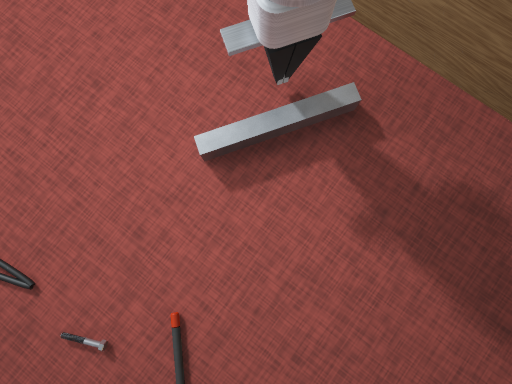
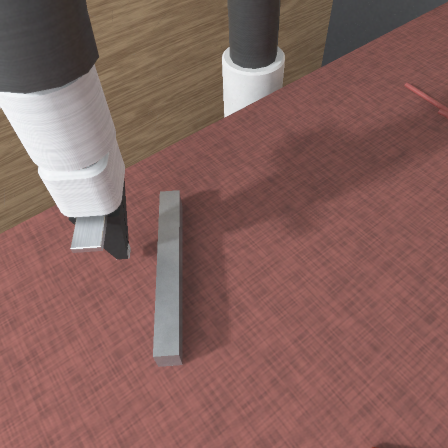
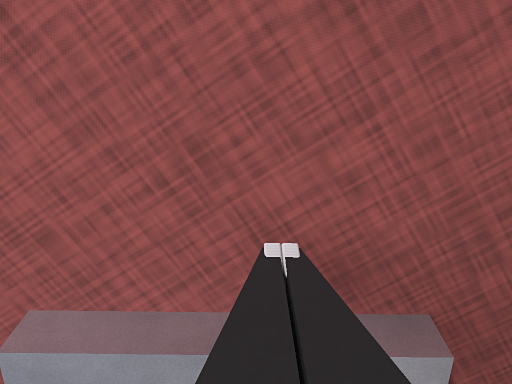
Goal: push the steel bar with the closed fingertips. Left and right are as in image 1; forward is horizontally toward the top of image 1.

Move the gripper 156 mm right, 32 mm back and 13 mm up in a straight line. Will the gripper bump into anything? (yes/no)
yes
